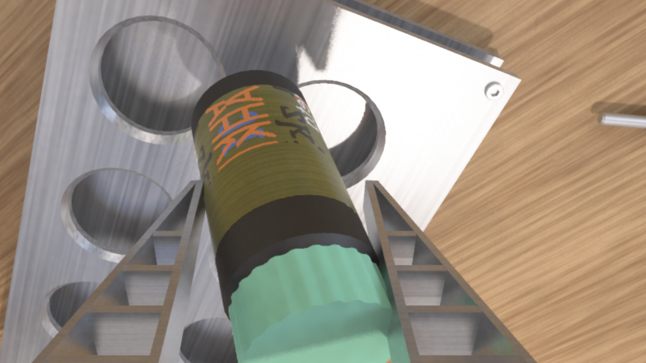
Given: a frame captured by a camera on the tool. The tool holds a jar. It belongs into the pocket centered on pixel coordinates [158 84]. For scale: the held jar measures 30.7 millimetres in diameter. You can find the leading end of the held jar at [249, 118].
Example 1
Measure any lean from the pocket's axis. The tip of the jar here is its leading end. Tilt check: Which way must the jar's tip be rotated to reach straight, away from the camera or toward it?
The tip must be rotated 4° away from the camera.

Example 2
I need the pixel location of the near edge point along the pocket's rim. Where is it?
[172, 26]

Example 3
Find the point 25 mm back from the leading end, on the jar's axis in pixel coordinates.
[268, 179]

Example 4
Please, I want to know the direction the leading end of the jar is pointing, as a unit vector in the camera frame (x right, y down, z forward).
[-0.22, -0.66, 0.72]

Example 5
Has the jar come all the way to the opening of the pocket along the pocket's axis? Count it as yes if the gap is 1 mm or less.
No

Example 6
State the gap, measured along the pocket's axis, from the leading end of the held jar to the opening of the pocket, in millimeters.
11.8

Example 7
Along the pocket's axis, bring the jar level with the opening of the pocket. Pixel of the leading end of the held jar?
[251, 99]

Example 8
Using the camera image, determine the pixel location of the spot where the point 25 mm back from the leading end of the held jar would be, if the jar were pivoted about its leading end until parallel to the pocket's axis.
[243, 166]
